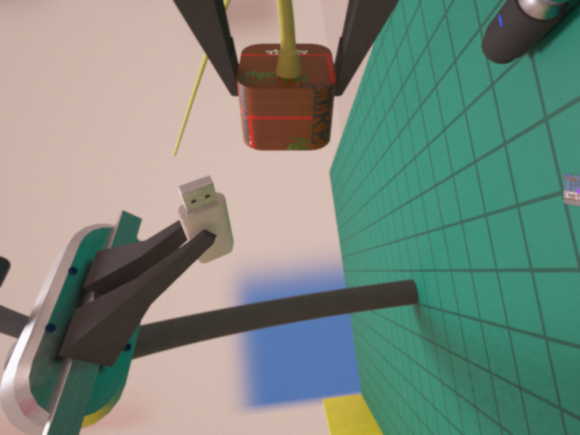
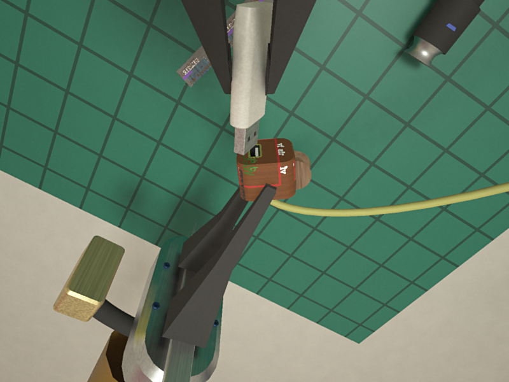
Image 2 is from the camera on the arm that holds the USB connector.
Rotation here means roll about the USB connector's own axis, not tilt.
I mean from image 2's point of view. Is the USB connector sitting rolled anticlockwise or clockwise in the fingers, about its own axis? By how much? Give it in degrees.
27° clockwise
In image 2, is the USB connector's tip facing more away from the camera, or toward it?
Away
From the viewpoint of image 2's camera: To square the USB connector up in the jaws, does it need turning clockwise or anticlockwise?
Anticlockwise
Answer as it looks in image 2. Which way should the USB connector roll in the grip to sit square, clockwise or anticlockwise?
Anticlockwise
